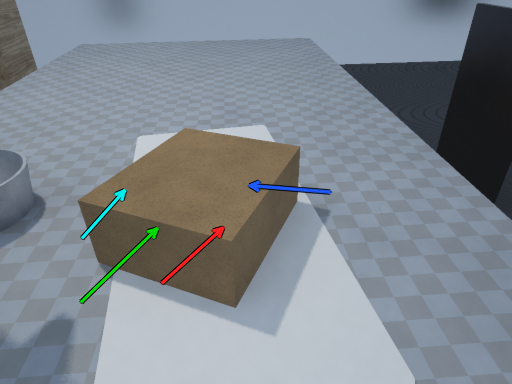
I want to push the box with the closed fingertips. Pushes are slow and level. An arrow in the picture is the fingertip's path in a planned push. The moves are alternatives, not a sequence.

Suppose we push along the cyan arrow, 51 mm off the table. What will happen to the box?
It slides, and turns clockwise by about 20° (seen from above).

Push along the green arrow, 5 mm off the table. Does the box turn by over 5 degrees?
Yes

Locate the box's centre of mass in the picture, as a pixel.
[205, 200]
